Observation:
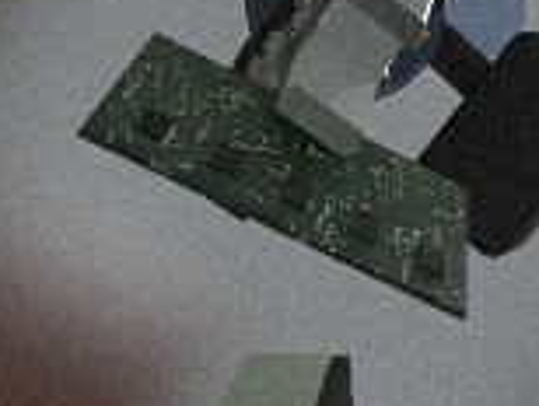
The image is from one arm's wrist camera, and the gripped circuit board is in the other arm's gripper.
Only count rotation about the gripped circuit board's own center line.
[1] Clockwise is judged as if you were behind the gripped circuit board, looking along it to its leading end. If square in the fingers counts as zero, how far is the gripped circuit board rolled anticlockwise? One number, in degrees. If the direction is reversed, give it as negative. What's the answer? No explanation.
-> -9.2

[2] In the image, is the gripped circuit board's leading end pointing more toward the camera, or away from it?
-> Toward

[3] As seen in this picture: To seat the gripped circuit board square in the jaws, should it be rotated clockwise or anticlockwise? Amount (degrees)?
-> 9.2° clockwise
